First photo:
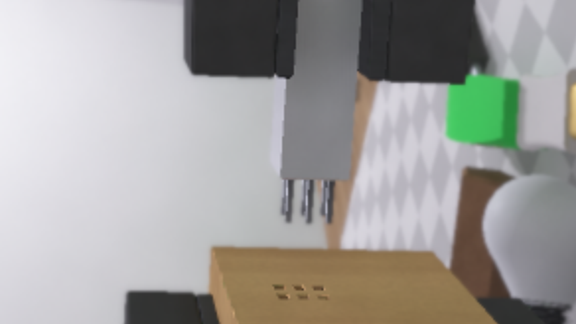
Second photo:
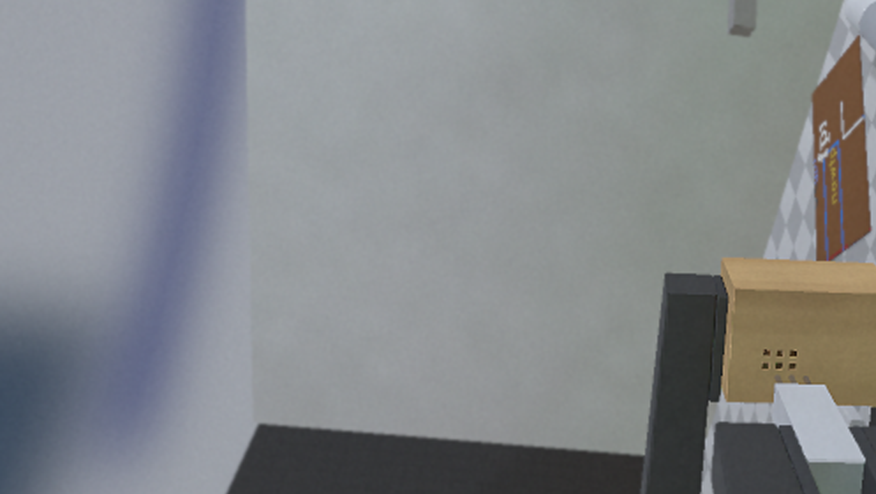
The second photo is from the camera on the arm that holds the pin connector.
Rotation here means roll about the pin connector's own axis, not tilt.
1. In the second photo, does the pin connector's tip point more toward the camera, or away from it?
away
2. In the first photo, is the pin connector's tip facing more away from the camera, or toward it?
away
